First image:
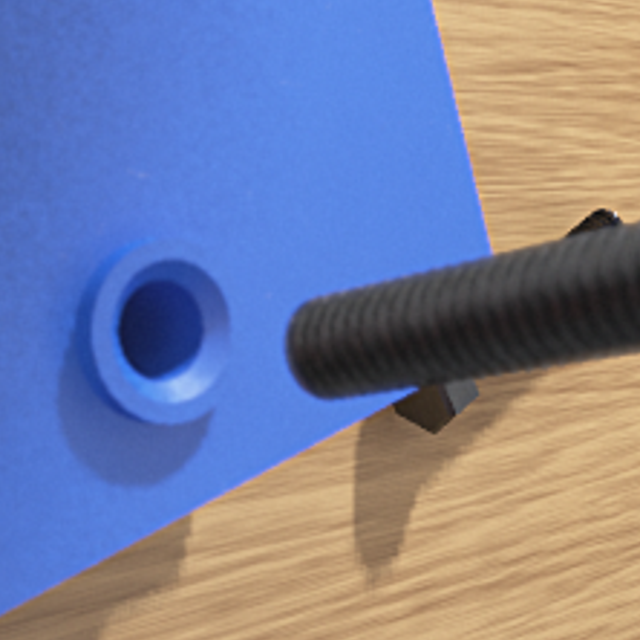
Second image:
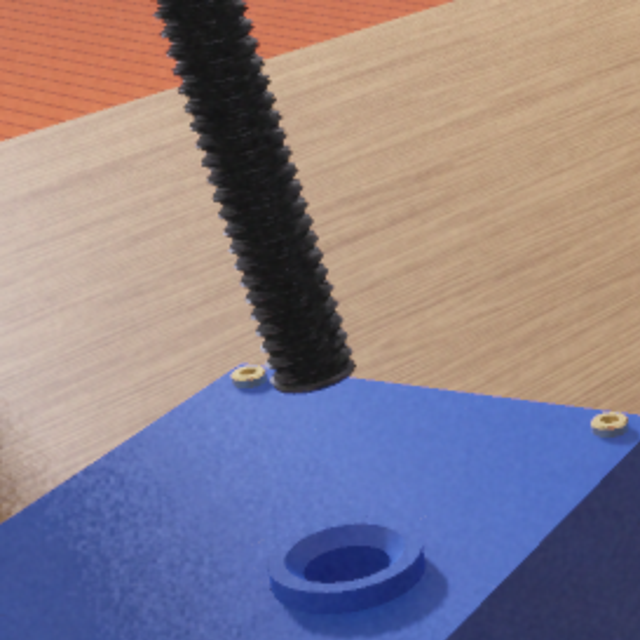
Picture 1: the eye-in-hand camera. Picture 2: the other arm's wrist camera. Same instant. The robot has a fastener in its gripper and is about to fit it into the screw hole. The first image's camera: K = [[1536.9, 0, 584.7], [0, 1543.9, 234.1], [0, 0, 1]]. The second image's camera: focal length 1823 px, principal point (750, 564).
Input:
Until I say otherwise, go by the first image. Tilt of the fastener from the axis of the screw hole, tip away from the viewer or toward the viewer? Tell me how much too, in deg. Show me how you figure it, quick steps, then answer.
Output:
If it were straight, the fastener would be seen about 41° from end-on
It's seen about 38° from end-on
Its tail end leans 41 - 38 = 3° toward the viewer, so its tip points away from the viewer
=> 3 degrees away
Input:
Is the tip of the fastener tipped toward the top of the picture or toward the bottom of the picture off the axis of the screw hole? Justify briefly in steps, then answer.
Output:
Tip at (324, 348)
30 mm back along its center line: (559, 303)
If it were straight, that would be at (575, 348)
The difference has a component of 45.7 px toward the top of the picture
At about 12.69 px/mm, that's 45.7 / 12.69 = 3.6 mm
Its tail end leans asin(3.6 / 30) = 7° that way, so its tip points toward the bottom of the picture
=> down
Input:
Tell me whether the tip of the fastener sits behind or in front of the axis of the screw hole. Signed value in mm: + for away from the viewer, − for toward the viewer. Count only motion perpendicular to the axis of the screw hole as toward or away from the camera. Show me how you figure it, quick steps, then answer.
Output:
The first image: tip at (324, 348), screw hole at (173, 330)
The second image: tip at (315, 378), screw hole at (344, 552)
Let g be the gap along the axis, d the offset away from the first image's camera, and s the offset downward in the first image
s ≈ 1.9 mm
In the first image it looks 13.4 mm out along the axis: 0.58 g + 0.81 d - 0.01 s = 13.4
In the second image it looks 20.3 mm out along the axis: 0.88 g + 0.26 d - 0.4 s = 20.3
Solving: g = 24.1 mm, d = -0.7 mm
=> -0.7
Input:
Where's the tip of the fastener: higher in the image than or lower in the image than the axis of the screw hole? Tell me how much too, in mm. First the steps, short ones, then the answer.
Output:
Tip at (324, 348), screw hole at (173, 330)
Gap along the axis ≈ 24.1 mm
Pushed straight in, it lands at (166, 348)
Its miss has a component of 18.4 px toward the bottom of the picture
Scale that way ≈ 9.87 px/mm
Offset = 18.4 / 9.87 = 1.9 mm
=> 1.9 mm lower
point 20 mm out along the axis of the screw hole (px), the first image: (302, 328)
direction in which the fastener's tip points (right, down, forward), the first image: [-0.73, 0.17, 0.66]
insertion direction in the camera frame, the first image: [-0.77, 0.05, 0.63]
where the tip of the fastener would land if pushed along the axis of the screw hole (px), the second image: (349, 559)
